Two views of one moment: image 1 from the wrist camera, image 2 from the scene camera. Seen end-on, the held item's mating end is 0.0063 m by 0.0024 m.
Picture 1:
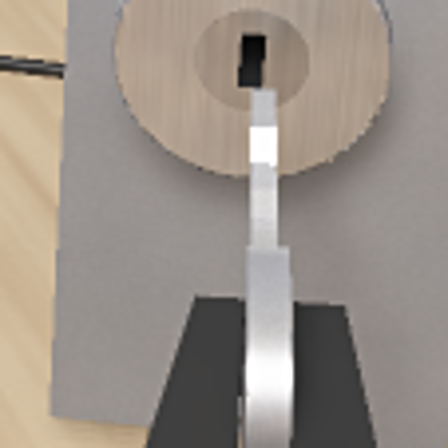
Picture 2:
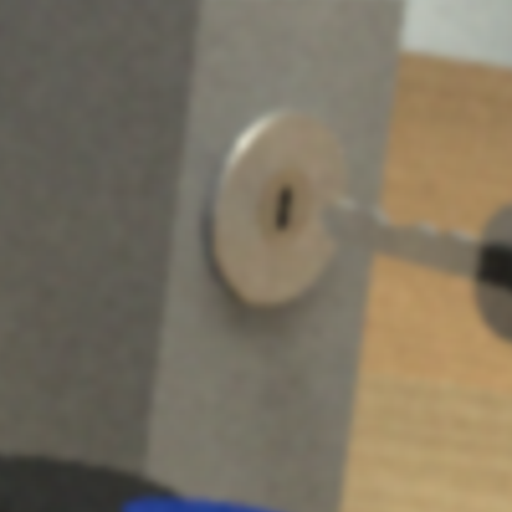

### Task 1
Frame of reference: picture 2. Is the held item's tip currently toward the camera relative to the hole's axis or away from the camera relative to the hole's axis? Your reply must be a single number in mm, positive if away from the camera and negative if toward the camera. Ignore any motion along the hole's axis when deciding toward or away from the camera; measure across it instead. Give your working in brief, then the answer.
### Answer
Picture 2: tip at (324, 215), hole at (283, 208)
Picture 1: tip at (262, 97), hole at (251, 60)
Let g be the gap along the axis, d the offset away from picture 2's camera, and s the offset downward in picture 2
s ≈ -0.5 mm
In picture 2 it looks 6.1 mm out along the axis: 0.77 g + 0.64 d = 6.1
In picture 1 it looks 1.4 mm across the axis (right is positive): 0.98 d - 0.19 s = 1.4
Solving: g = 6.8 mm, d = 1.3 mm
So: +1.3
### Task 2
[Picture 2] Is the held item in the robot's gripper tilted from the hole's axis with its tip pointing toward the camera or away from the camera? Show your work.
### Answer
If it were straight, the held item would be seen about 51° from end-on
It's seen about 53° from end-on
Its rear end leans 53 - 51 = 2° away from the camera, so its tip points toward the camera
So: Toward
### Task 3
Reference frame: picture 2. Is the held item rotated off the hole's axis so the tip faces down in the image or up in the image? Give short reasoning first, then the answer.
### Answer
Tip at (324, 215)
20 mm back along its center line: (431, 245)
If it were straight, that would be at (428, 240)
The difference has a component of 3.8 px down in the image
At about 6.87 px/mm, that's 3.8 / 6.87 = 0.6 mm
Its rear end leans asin(0.6 / 20) = 2° that way, so its tip points up in the image
So: Up
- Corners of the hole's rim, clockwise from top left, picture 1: (241, 32), (266, 34), (262, 88), (237, 86)
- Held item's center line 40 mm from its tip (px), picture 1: (264, 398)
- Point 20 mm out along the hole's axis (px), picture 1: (242, 177)
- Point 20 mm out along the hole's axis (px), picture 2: (386, 233)
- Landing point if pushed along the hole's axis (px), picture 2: (290, 206)
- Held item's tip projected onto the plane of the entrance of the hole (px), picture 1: (265, 59)
